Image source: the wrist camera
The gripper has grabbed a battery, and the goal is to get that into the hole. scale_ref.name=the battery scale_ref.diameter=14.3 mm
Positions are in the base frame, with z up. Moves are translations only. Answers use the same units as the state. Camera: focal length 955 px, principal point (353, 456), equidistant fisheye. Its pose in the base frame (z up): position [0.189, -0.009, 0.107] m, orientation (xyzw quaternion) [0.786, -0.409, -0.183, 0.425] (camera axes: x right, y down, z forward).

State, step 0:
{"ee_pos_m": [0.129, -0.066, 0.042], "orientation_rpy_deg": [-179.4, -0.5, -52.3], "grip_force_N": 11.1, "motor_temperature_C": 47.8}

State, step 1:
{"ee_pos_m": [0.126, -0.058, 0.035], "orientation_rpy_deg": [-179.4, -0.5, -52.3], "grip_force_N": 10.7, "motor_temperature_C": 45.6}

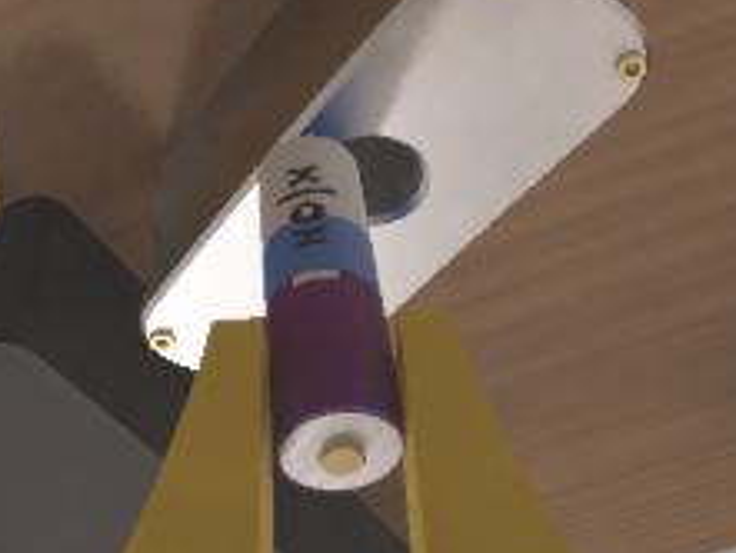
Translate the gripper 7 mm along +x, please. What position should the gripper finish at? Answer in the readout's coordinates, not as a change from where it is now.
[0.133, -0.058, 0.035]
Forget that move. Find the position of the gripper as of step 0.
[0.129, -0.066, 0.042]
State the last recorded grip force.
10.7 N
